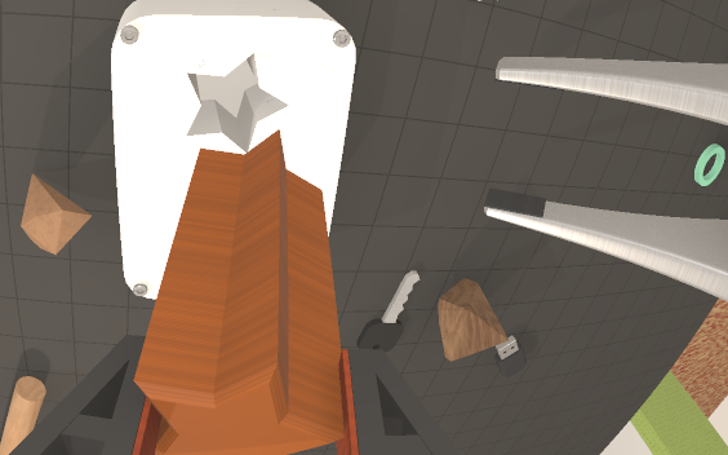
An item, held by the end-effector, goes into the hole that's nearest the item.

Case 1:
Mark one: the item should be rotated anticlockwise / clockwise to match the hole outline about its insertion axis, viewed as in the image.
clockwise
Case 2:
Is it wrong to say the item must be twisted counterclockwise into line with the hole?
Yes
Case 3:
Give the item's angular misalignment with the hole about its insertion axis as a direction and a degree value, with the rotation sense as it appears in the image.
anticlockwise 2 deg
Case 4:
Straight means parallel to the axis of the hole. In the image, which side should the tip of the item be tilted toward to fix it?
Left
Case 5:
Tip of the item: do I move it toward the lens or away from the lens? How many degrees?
Toward the lens, 4°
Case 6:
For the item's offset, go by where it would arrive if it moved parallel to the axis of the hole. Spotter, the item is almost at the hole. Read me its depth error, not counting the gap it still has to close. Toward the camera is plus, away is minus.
+5 mm
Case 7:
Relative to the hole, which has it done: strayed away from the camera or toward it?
toward
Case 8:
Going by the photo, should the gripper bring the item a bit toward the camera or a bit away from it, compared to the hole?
A bit away from the camera, 5 mm.
